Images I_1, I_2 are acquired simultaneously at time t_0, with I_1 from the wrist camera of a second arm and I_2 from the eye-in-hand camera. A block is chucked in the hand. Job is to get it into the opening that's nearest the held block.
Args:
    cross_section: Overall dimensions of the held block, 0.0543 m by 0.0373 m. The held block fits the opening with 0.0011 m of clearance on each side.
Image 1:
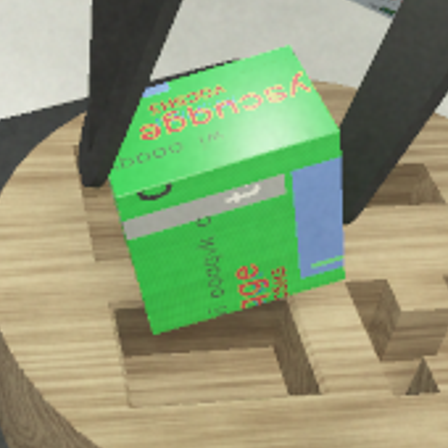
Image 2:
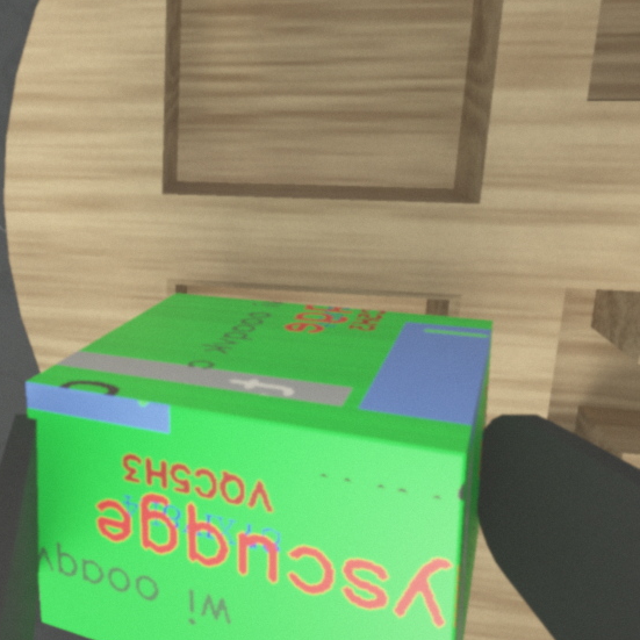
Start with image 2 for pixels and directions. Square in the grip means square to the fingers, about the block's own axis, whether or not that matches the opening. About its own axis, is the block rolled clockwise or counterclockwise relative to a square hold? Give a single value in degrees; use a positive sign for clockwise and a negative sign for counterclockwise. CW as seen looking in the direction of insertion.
-3
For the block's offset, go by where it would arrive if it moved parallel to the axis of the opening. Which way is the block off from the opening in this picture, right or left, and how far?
Right, 2.6 mm
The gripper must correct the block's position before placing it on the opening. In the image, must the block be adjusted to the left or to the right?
To the left
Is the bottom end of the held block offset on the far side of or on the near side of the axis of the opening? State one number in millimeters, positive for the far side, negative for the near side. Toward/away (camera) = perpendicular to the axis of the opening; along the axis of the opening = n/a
-6.3
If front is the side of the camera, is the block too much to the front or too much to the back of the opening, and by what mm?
Too much to the front, 6.3 mm.
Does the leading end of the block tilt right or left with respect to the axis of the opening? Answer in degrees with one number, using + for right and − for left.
+16
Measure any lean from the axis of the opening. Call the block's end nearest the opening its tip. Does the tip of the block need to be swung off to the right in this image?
No.
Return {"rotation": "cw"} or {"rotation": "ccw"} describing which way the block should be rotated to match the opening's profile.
{"rotation": "cw"}
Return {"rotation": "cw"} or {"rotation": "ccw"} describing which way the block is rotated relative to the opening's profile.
{"rotation": "ccw"}
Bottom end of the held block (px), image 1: (230, 261)
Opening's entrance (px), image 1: (214, 346)
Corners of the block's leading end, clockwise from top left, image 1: (126, 244), (301, 193), (344, 280), (153, 335)
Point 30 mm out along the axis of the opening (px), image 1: (229, 275)
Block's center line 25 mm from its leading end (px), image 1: (219, 198)
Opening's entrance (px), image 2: (301, 381)
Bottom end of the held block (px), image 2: (317, 404)
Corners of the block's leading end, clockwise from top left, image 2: (175, 292), (493, 319), (478, 532), (180, 470)
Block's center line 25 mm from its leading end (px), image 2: (277, 462)
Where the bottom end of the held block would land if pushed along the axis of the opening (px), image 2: (311, 353)
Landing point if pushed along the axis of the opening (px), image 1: (215, 329)
